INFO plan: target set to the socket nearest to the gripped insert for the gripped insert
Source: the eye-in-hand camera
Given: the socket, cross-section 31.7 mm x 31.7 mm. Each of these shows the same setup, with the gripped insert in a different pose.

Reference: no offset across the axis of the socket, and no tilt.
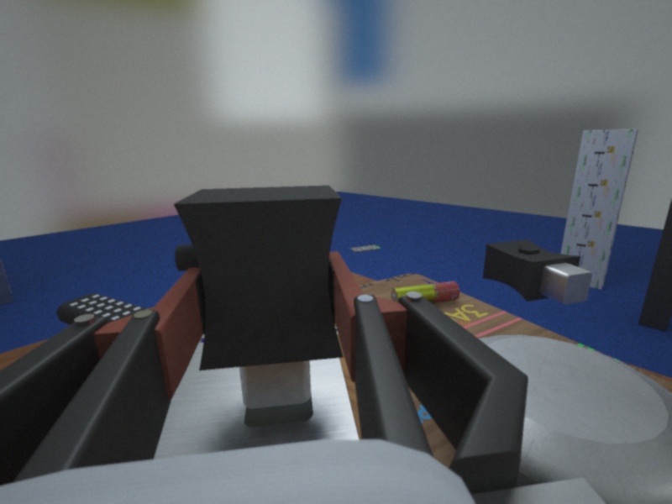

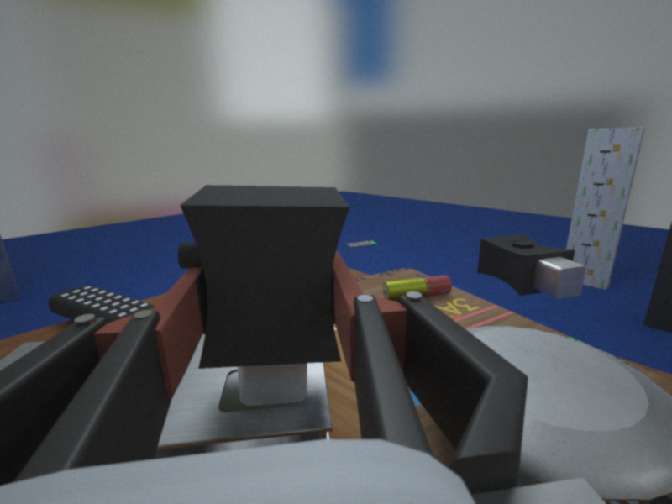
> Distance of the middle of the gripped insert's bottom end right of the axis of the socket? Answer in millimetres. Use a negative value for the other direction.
9.0
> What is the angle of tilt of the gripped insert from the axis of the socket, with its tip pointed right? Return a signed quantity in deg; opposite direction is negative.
-2
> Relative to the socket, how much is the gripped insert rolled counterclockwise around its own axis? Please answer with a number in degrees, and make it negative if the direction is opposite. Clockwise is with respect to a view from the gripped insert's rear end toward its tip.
1
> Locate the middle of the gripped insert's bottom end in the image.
[274, 381]
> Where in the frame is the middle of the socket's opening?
[256, 386]
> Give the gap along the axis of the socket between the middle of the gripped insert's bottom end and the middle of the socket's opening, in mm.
1.5

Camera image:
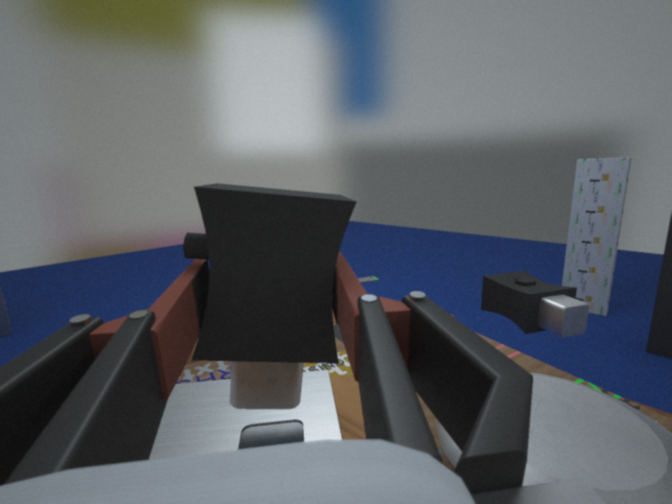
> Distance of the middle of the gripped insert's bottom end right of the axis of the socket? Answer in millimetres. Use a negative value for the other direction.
-0.2
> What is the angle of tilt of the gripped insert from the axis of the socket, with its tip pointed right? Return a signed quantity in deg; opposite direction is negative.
-7
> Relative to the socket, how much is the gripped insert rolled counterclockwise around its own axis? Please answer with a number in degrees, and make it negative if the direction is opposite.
0
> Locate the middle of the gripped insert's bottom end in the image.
[266, 389]
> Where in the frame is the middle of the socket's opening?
[271, 443]
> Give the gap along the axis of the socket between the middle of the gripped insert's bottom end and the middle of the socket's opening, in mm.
28.3

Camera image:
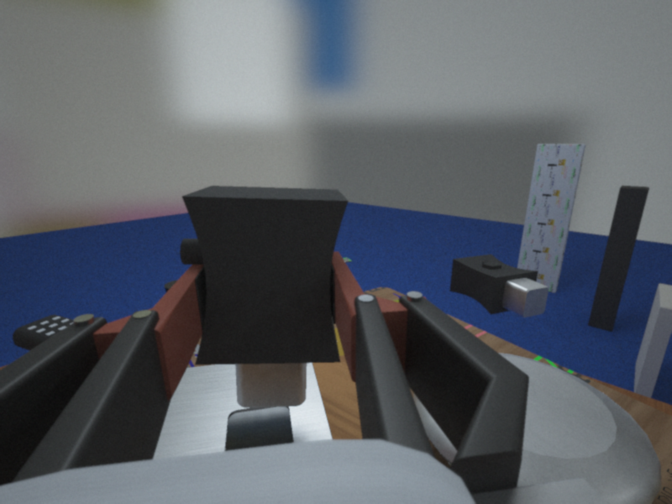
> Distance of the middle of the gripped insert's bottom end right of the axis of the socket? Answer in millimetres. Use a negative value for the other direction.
8.0
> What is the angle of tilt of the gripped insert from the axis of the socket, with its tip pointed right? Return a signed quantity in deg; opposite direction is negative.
-2
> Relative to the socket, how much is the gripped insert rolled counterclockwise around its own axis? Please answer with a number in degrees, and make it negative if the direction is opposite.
-7
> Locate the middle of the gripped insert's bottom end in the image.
[273, 386]
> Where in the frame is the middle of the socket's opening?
[259, 428]
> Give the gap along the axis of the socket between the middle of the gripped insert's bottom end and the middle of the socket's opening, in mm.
23.6

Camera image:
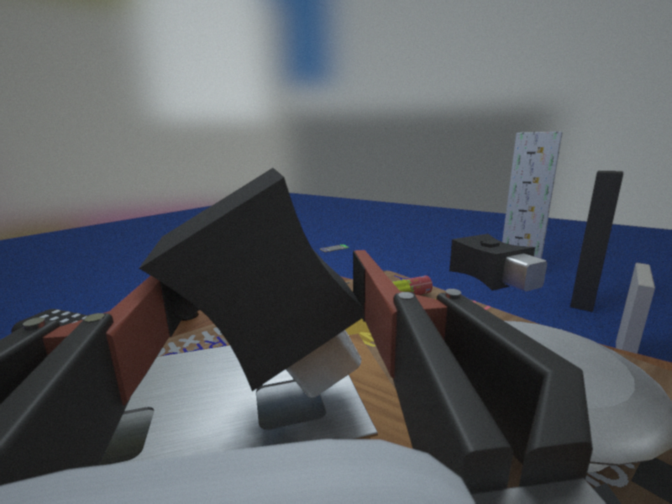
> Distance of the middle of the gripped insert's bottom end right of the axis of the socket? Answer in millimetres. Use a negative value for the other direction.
20.5
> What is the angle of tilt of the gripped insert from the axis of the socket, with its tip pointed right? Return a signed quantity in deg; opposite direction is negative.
29
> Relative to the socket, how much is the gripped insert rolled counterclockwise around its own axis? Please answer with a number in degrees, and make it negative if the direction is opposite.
-1
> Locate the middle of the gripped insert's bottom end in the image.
[329, 363]
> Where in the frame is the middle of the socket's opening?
[289, 400]
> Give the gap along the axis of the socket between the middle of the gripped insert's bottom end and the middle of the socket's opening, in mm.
15.9

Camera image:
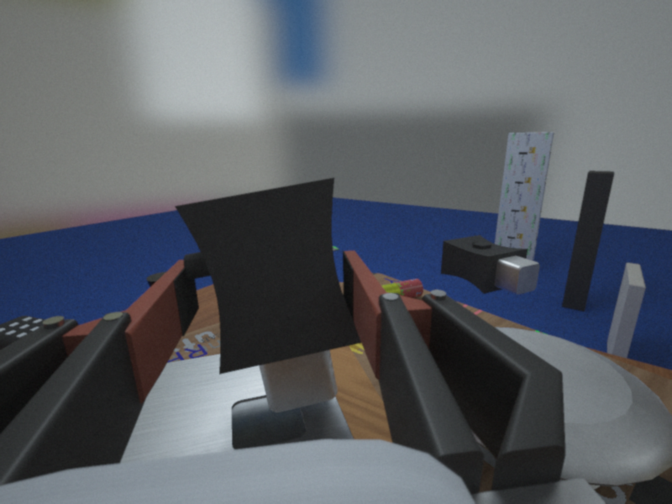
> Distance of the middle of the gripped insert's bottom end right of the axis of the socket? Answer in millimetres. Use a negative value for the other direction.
17.5
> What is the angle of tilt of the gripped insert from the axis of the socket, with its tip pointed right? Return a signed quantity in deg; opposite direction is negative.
8
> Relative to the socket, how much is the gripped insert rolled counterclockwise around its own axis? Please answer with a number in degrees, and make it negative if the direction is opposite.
-9
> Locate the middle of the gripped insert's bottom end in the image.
[303, 387]
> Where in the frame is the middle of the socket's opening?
[267, 417]
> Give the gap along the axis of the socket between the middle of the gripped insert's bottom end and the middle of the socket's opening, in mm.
10.8
